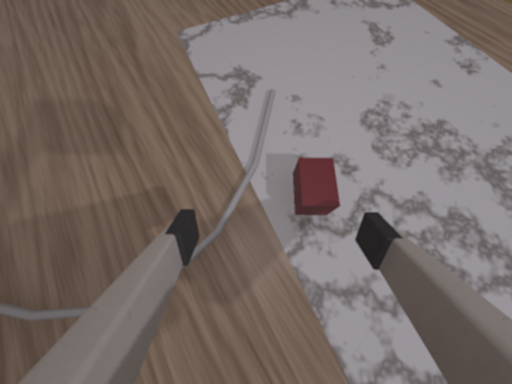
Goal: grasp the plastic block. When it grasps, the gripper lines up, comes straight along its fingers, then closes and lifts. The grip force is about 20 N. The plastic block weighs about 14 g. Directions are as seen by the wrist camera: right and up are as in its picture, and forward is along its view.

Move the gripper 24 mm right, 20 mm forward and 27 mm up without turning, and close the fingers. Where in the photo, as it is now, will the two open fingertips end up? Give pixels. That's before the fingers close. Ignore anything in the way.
(246, 174) and (379, 176)

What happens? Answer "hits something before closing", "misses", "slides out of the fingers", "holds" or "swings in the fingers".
holds
